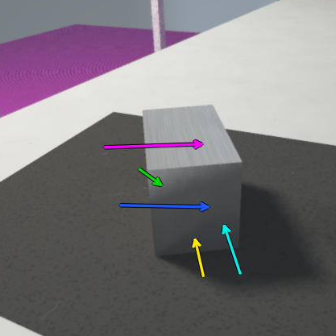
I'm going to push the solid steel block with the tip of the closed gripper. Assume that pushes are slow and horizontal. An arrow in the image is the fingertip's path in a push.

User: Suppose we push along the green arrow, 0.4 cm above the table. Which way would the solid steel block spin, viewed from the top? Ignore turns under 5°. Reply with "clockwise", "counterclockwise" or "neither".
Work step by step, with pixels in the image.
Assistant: The push goes from (139, 169) to (160, 184).
In the image, it goes mostly right.
The center of mass is at (186, 173). Projected to the push's height, it's at (187, 206).
The push's line passes through the center of mass.
Pushing right, through the center of mass, slides it with almost no turn.
Answer: neither
